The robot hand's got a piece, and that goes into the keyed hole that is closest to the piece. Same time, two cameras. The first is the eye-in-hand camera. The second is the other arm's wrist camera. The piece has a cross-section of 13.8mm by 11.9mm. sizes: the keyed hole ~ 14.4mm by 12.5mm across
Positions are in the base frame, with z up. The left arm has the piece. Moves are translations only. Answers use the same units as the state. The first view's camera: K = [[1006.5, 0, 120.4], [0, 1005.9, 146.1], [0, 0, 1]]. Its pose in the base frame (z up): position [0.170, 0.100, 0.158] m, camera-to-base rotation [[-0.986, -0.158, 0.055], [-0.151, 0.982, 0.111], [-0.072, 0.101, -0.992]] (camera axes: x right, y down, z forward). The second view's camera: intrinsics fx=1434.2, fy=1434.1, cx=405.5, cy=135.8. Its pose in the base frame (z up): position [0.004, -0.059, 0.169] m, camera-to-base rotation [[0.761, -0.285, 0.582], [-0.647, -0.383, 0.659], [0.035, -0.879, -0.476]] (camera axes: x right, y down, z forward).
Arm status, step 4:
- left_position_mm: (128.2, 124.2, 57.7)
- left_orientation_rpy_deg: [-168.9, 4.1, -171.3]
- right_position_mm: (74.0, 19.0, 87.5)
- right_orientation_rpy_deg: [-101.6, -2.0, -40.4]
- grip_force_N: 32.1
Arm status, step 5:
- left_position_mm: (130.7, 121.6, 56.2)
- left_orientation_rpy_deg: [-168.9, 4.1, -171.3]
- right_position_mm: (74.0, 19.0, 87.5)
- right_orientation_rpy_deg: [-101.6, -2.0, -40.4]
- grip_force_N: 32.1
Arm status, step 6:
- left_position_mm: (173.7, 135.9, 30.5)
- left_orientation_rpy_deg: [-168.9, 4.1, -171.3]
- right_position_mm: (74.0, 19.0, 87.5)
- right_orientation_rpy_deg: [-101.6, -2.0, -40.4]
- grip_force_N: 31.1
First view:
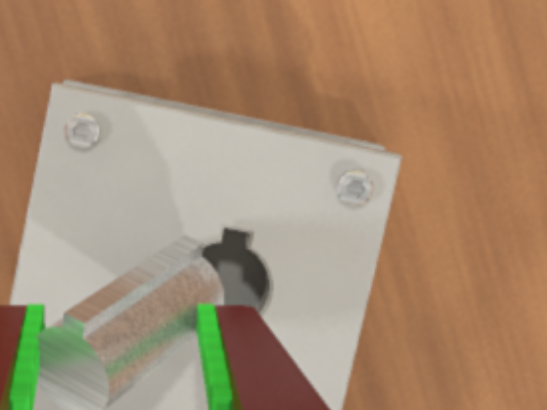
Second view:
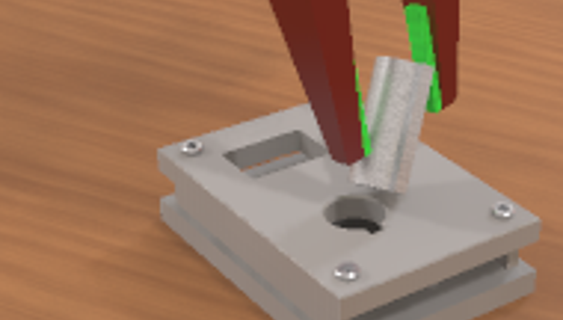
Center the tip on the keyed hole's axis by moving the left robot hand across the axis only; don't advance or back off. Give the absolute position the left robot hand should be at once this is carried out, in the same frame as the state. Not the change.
(168.4, 135.6, 30.5)

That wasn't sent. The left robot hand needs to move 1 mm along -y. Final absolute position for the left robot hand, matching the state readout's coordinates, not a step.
(173.7, 134.9, 30.5)
